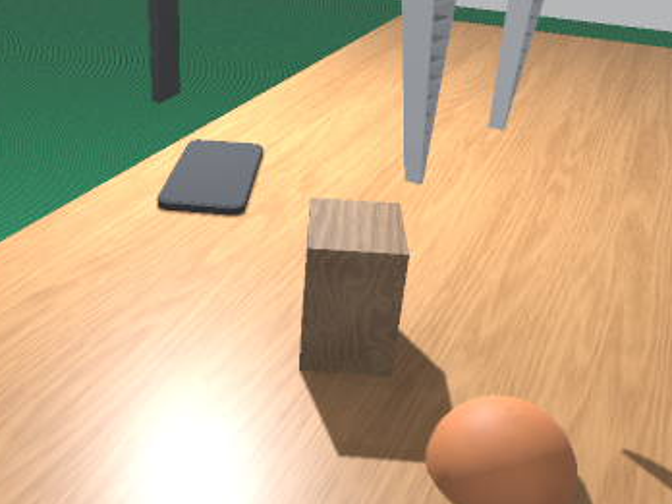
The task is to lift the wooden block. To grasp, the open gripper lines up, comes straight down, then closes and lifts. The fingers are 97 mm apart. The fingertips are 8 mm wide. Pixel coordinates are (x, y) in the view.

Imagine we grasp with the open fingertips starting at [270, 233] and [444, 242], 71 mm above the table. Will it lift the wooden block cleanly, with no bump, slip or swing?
Yes.
